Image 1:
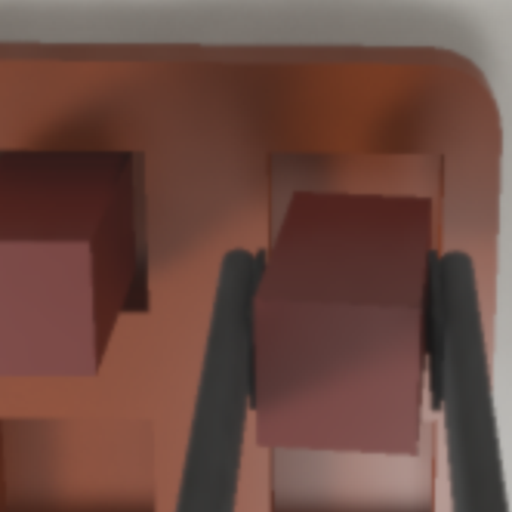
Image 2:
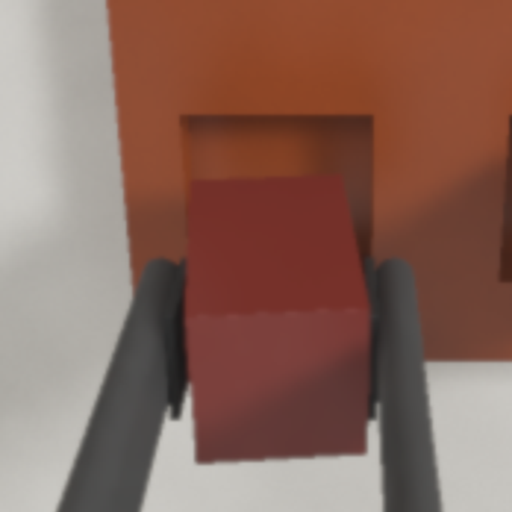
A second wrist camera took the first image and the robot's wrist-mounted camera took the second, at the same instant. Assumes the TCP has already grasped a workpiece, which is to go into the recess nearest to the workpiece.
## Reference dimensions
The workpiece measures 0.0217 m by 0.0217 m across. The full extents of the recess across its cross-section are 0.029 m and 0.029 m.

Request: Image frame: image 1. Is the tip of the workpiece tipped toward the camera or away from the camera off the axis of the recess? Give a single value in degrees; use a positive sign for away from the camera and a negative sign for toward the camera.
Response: -0.1

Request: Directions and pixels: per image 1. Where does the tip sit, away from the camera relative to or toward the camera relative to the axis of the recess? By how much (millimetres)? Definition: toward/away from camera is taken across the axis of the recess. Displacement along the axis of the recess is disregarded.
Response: Toward, 1 mm

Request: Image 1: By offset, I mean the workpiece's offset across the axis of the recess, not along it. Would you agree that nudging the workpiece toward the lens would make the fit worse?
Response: Yes

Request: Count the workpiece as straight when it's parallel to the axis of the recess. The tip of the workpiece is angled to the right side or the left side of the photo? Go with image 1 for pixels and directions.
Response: It is angled to the right side.

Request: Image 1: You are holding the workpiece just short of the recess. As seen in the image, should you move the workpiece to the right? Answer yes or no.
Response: No

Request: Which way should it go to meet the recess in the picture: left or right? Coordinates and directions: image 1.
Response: Left
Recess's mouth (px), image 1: (355, 235)
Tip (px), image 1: (362, 257)
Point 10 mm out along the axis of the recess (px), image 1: (354, 261)
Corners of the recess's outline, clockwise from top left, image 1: (267, 152), (444, 154), (440, 315), (268, 313)
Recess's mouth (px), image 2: (279, 200)
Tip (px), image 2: (268, 243)
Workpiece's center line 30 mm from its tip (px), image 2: (277, 358)
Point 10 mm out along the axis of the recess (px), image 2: (276, 232)
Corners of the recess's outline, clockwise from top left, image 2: (179, 114), (374, 114), (372, 281), (190, 281)
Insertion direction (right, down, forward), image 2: [0.00, -0.46, 0.89]
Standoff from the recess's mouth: 11 mm
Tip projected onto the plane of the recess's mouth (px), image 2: (272, 207)
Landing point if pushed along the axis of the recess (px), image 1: (362, 228)

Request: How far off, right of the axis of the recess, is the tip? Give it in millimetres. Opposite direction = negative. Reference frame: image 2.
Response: -1

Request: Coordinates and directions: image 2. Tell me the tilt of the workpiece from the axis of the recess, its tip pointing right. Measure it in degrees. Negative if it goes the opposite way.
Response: -5.2

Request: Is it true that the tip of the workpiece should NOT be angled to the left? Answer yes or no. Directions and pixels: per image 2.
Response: yes
